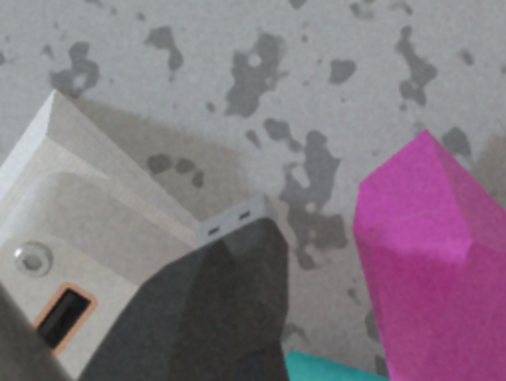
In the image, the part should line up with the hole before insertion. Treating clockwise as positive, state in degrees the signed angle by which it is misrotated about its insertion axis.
+25°
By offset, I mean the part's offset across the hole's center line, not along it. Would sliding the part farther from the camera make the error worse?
No
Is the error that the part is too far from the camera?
No
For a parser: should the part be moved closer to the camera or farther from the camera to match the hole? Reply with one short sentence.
It should be moved farther from the camera.
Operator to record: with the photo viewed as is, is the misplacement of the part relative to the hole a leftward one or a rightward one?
Rightward
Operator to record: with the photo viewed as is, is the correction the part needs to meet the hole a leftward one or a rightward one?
Leftward
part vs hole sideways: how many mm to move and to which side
23.8 mm, left
